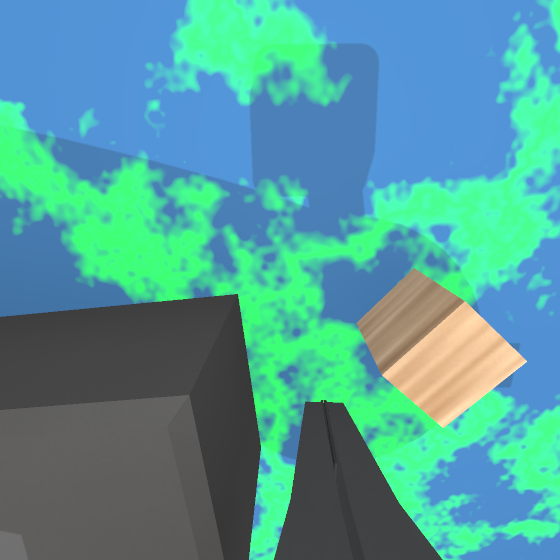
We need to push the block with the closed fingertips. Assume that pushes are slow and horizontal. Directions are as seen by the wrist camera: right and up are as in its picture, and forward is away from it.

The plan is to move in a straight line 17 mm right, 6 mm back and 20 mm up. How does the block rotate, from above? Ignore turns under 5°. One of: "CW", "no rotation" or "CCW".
CW

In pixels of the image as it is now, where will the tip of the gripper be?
(391, 348)
